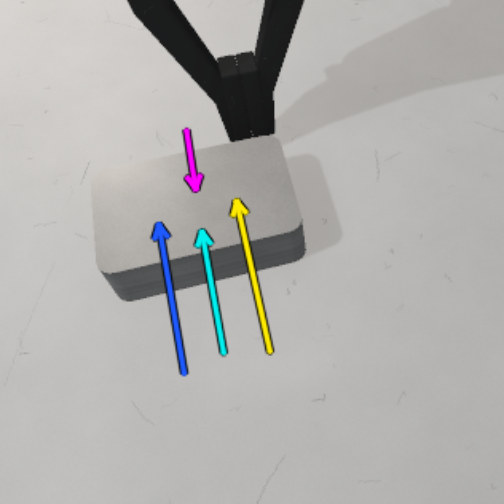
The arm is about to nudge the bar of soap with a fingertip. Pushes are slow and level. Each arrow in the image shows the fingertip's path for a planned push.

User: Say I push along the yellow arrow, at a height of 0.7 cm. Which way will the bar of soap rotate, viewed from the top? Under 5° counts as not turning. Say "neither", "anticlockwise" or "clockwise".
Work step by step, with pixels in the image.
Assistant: The push goes from (270, 351) to (236, 201).
In the image, it goes mostly up.
The center of mass is at (200, 215). Projected to the push's height, it's at (202, 222).
The push's line passes right of the center of mass.
Pushing up, right of the center of mass, turns it counterclockwise.
Answer: anticlockwise
